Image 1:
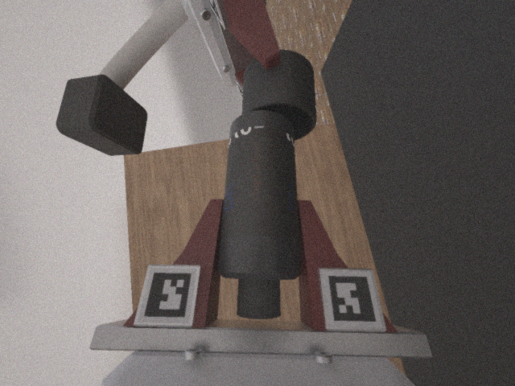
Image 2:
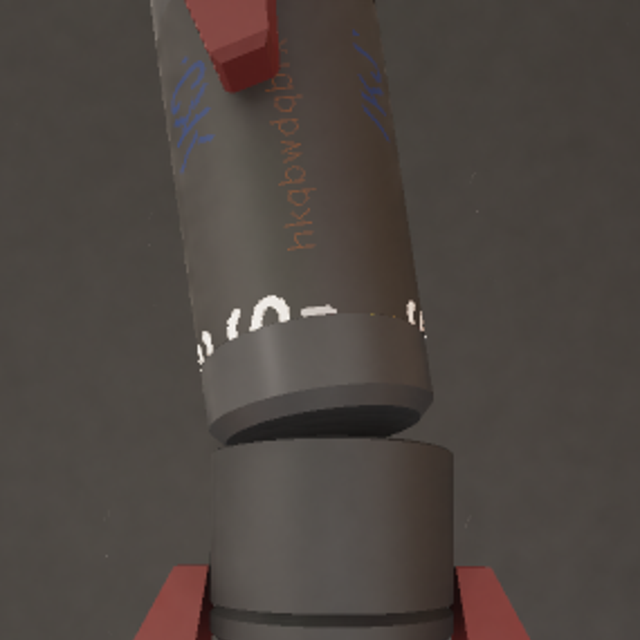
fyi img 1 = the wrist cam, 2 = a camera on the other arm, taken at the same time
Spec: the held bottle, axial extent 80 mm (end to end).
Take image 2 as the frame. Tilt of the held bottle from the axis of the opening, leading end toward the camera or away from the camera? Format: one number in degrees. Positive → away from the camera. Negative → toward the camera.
-1.0

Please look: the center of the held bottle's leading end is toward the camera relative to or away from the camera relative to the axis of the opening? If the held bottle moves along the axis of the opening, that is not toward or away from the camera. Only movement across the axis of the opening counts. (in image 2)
toward

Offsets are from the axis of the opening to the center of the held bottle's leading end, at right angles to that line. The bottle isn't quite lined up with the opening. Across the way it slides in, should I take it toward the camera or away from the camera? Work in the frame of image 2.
away

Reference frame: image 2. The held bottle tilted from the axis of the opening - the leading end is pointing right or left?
right

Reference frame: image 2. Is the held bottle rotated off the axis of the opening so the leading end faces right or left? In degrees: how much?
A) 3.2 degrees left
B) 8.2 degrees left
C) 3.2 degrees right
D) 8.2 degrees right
D

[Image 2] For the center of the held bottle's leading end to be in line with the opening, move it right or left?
right

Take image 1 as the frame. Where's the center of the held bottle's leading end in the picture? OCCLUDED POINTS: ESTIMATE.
(261, 130)

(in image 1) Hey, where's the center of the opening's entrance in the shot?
(278, 126)

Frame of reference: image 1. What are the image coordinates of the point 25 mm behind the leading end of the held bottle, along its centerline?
(260, 175)

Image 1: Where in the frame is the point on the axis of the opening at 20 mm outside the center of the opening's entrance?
(278, 164)

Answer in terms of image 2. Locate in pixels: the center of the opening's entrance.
(331, 457)

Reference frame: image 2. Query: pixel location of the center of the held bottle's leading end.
(323, 433)

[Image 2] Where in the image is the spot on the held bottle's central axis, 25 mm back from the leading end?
(298, 261)

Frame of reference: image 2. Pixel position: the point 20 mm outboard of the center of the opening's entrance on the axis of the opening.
(332, 329)

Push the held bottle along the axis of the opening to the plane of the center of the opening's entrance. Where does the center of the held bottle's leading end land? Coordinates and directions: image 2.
(323, 448)

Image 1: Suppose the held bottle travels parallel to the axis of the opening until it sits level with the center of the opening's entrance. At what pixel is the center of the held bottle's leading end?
(261, 126)

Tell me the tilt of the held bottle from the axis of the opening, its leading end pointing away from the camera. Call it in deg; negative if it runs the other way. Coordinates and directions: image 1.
8.3

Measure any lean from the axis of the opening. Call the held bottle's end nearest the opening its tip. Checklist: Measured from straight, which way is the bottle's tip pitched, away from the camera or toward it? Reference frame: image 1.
The tip is pitched 8.3° away from the camera.
